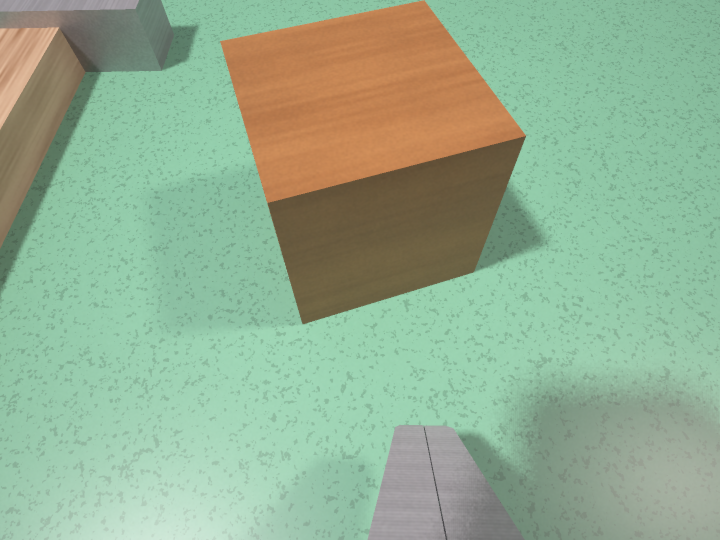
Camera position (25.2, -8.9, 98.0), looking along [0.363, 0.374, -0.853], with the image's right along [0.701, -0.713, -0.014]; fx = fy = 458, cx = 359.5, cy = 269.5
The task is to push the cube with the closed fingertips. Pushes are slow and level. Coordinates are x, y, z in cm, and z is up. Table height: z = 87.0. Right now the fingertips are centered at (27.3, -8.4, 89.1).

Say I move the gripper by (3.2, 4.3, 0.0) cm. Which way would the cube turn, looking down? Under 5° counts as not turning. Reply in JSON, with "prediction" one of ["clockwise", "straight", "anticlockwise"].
{"prediction": "straight"}

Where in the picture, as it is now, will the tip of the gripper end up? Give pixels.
(373, 211)

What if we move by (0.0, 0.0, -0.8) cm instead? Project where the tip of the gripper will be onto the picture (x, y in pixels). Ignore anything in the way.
(418, 442)

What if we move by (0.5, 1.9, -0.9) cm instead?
(366, 363)

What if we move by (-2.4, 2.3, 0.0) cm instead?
(243, 438)

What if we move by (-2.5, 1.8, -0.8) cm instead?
(266, 468)
